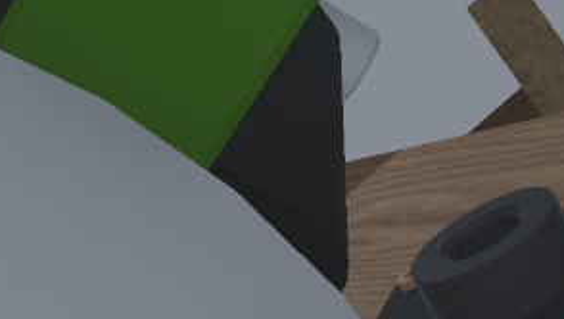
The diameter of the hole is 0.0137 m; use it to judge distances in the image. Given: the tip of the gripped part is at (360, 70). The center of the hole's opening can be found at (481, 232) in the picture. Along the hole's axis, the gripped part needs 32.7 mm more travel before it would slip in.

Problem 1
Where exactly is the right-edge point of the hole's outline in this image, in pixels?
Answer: (517, 211)

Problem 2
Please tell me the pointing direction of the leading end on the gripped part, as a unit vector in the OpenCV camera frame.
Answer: [0.85, 0.52, 0.10]

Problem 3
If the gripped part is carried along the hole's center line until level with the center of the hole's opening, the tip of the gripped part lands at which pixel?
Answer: (459, 245)

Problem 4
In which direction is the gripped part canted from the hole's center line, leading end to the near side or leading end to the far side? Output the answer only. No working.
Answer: far side

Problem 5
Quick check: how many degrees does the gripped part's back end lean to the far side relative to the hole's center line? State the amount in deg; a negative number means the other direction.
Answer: -3

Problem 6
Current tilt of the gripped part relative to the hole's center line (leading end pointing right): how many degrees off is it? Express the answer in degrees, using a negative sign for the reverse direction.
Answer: 29

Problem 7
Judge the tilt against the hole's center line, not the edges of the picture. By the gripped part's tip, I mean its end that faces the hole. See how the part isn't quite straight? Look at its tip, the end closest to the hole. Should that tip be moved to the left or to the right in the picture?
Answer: Left

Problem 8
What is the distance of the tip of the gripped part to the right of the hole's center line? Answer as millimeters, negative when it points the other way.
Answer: -4.2

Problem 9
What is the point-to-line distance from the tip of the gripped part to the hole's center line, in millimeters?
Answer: 4.2
